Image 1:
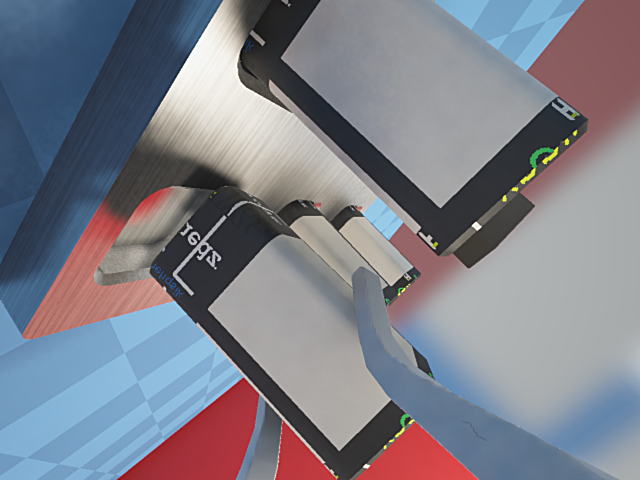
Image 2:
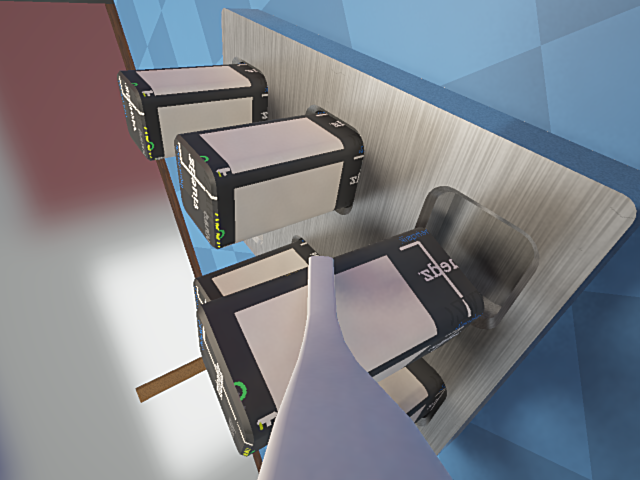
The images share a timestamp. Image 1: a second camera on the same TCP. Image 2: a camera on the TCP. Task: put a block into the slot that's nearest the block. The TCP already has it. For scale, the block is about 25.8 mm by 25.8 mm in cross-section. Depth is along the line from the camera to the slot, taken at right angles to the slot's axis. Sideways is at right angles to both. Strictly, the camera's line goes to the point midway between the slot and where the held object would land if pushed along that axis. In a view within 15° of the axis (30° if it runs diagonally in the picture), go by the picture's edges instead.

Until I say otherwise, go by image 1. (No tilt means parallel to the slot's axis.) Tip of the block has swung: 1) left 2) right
1
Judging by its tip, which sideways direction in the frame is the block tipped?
Left
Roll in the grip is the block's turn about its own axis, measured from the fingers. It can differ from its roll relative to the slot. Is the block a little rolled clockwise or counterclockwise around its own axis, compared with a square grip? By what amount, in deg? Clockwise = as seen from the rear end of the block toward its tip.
Clockwise, 21°
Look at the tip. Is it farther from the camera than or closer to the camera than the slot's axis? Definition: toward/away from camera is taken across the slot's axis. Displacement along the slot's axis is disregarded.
Closer
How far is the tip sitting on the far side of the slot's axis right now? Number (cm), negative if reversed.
-0.37
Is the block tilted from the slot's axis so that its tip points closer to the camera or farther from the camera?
Closer
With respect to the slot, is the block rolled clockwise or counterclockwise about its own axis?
Clockwise
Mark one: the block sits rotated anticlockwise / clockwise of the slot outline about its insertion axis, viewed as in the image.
clockwise
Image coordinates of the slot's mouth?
(173, 237)
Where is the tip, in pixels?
(209, 232)
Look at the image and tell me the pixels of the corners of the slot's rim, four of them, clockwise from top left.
(155, 192), (238, 198), (184, 268), (95, 282)
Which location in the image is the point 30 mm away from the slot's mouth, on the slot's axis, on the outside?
(248, 332)
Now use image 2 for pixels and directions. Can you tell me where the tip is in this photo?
(430, 287)
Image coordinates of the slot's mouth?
(461, 258)
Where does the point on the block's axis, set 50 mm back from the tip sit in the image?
(251, 370)
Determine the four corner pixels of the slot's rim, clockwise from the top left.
(437, 186), (538, 249), (484, 329), (407, 265)
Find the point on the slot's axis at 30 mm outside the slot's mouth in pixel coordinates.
(376, 305)
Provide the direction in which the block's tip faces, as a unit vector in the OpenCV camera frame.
[0.85, -0.28, 0.44]
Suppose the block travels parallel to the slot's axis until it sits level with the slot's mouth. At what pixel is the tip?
(446, 278)
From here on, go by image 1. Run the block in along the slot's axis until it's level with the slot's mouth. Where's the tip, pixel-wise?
(194, 212)
